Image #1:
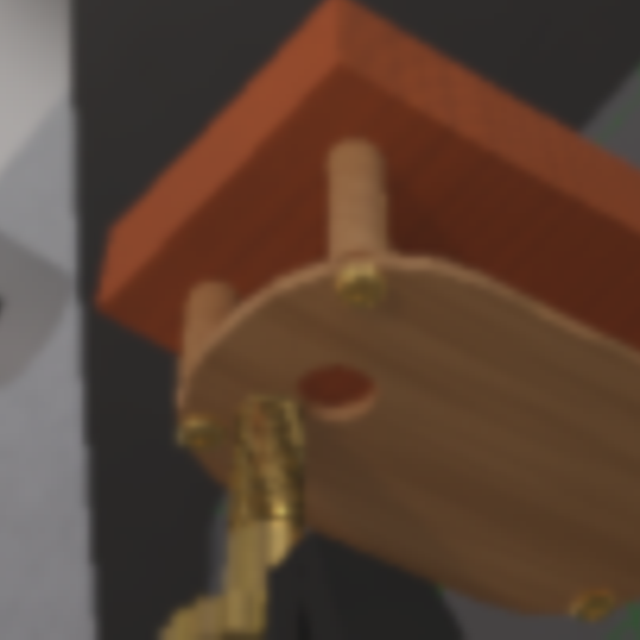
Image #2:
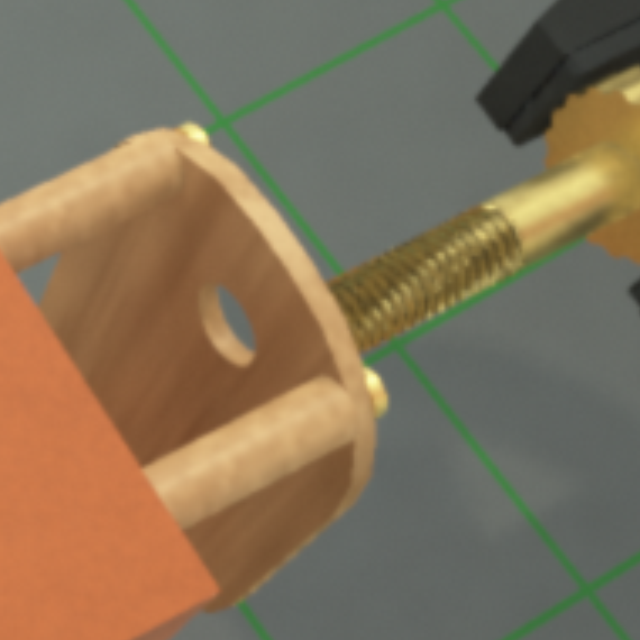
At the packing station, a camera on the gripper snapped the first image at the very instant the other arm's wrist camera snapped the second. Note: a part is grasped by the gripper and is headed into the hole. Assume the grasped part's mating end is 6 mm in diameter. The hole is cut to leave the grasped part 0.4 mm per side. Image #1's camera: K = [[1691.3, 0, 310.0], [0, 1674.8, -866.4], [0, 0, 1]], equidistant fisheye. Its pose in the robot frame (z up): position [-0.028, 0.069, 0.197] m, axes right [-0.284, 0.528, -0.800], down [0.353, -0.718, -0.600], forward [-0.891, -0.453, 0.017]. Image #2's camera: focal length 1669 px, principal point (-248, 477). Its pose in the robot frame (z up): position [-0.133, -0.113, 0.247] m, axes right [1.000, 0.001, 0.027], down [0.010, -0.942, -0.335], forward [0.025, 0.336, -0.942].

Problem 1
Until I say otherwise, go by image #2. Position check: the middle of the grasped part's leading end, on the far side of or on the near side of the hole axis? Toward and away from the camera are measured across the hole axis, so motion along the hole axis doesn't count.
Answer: Near side
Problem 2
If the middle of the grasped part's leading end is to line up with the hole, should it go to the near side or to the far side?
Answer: Far side
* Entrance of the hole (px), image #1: (335, 393)
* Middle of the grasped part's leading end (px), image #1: (270, 415)
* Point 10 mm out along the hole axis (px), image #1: (337, 467)
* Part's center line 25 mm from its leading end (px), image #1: (263, 617)
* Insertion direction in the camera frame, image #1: [0.00, 0.03, 1.00]
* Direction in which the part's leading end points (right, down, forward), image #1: [0.00, 0.03, 1.00]
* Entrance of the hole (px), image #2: (246, 314)
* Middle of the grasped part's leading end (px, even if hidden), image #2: (312, 333)
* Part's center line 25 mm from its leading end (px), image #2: (582, 194)
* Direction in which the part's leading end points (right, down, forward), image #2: [-0.88, 0.44, -0.18]
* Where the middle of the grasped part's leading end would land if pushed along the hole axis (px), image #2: (295, 342)
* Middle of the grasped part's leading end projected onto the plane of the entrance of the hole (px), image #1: (270, 404)
